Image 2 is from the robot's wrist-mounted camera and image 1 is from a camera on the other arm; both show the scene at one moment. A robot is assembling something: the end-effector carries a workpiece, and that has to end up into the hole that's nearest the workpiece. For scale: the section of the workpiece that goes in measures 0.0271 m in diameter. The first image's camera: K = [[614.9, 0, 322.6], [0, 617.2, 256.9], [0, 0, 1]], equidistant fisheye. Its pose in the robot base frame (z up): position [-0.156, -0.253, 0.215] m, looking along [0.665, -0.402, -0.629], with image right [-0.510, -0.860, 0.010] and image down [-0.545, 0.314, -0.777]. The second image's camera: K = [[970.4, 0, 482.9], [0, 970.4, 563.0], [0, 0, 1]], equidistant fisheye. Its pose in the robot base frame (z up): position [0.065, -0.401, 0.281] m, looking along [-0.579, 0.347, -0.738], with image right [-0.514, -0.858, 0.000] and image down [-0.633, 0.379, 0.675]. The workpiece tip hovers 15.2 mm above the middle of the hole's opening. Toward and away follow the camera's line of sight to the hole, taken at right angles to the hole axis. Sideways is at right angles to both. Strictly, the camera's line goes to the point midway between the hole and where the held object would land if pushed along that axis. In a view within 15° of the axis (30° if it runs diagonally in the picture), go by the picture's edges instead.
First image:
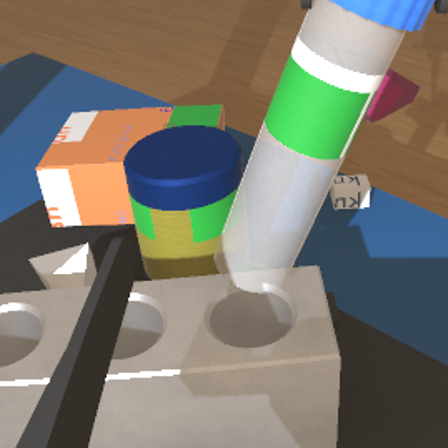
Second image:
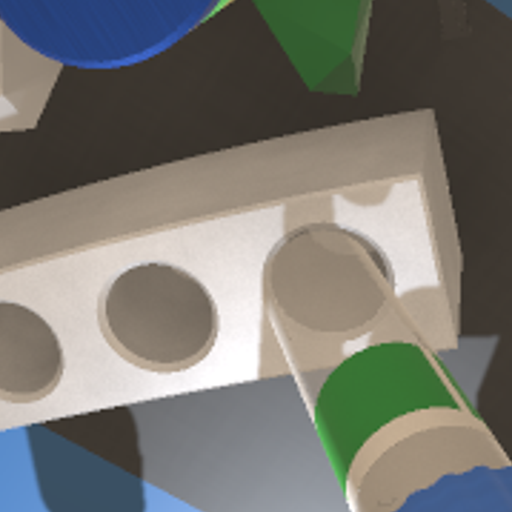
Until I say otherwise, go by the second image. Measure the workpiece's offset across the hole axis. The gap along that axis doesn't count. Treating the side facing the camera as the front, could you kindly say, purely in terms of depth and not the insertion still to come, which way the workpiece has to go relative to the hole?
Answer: Toward the back
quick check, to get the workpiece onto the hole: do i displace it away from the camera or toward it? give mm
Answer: away from the camera, 7.5 mm
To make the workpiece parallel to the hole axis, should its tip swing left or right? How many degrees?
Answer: Right, 20°
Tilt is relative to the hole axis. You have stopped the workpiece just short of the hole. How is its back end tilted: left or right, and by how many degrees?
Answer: Right, 20°
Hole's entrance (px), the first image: (250, 313)
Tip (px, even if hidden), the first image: (250, 267)
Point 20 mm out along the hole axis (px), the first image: (246, 271)
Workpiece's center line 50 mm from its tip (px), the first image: (298, 152)
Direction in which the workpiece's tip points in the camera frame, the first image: [-0.37, 0.72, 0.59]
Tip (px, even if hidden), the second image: (317, 282)
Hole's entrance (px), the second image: (327, 284)
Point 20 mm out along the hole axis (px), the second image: (316, 321)
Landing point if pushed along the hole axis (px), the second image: (325, 256)
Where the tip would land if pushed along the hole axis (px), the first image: (252, 298)
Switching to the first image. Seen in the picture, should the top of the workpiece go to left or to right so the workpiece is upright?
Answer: left
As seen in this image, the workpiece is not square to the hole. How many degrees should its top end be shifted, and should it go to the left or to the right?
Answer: 21 degrees, to the left
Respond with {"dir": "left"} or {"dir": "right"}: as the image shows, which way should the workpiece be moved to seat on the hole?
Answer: {"dir": "left"}
